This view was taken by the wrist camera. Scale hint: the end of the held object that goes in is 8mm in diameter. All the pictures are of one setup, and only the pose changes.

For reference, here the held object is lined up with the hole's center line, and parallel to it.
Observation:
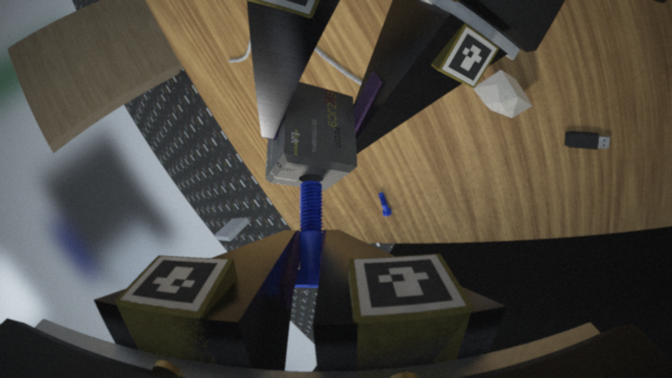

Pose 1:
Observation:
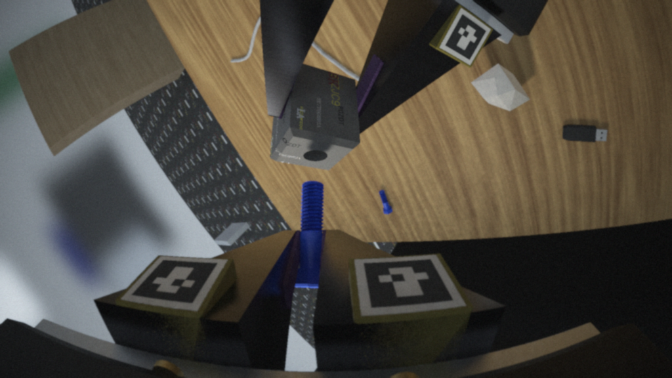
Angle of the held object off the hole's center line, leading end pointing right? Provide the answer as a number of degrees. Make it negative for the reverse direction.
2

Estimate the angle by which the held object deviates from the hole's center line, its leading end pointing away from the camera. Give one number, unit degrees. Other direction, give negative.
0
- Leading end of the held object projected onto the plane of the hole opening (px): (313, 157)

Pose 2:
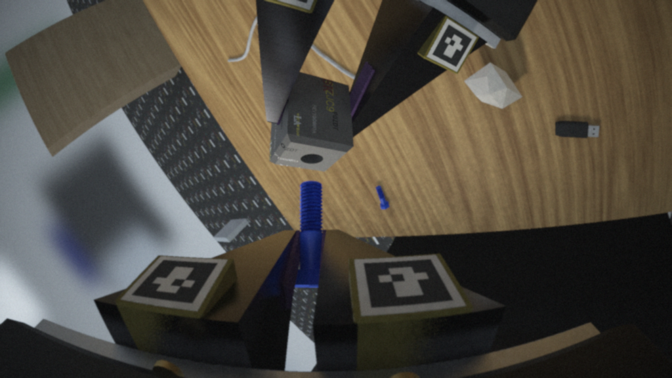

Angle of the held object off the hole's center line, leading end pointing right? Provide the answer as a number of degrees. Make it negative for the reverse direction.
1

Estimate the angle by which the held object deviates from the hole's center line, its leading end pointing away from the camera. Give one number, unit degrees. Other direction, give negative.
0
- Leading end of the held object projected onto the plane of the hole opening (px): (310, 151)

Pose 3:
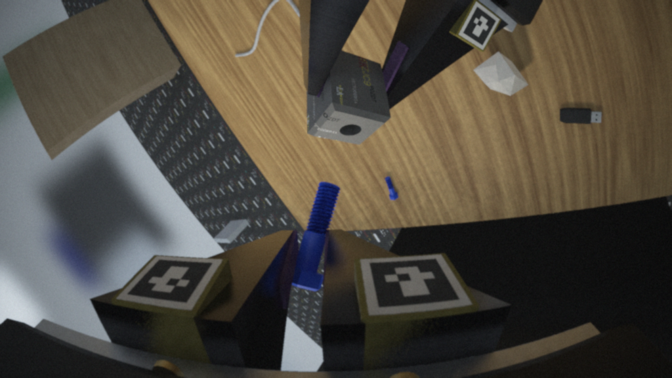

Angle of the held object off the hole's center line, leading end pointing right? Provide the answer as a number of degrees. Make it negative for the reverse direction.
19

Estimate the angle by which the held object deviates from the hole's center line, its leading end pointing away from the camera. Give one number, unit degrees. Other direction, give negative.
-4
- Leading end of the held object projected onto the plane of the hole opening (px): (326, 121)

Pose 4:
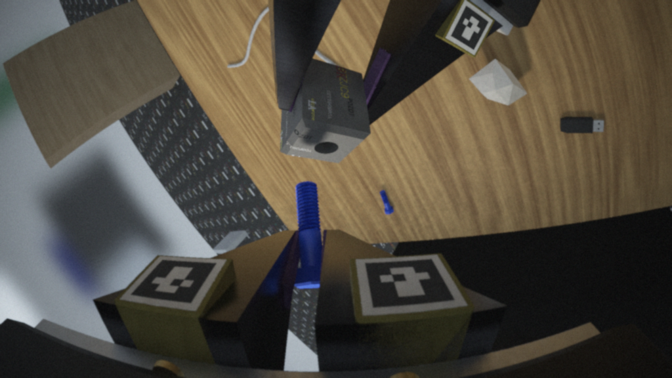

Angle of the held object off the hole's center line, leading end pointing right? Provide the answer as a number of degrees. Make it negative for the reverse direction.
-2

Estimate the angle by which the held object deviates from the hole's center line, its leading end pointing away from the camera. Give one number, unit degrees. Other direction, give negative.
2
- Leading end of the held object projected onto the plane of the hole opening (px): (305, 153)

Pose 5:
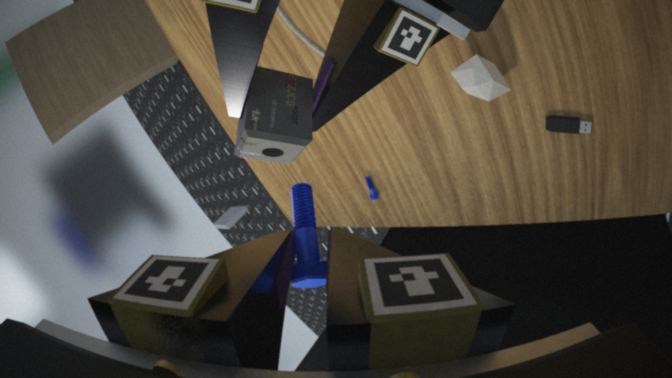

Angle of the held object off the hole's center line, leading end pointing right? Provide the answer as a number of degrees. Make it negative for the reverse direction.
-4

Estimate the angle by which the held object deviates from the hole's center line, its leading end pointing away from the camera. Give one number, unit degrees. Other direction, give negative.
15
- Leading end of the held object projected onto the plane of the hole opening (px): (302, 148)

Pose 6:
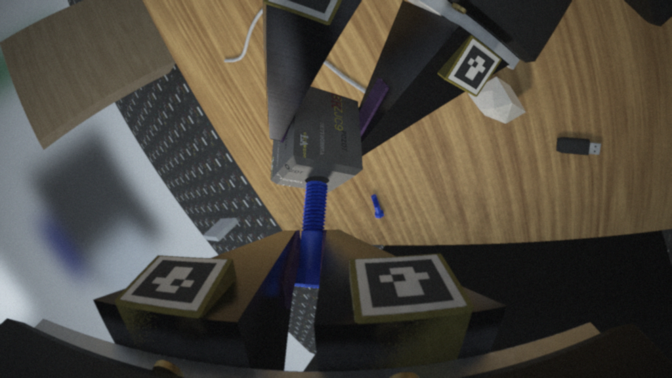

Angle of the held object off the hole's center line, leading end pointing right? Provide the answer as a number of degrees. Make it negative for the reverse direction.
5
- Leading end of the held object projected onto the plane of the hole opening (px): (317, 178)

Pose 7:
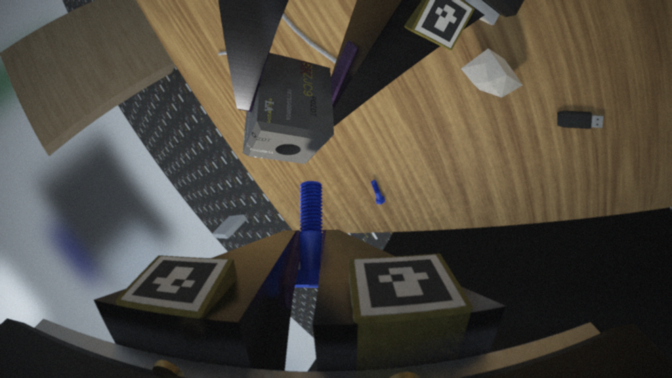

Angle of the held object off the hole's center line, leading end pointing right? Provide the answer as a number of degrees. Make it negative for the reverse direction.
2

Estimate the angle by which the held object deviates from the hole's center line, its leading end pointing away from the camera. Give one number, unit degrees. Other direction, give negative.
1
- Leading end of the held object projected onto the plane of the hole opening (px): (310, 156)
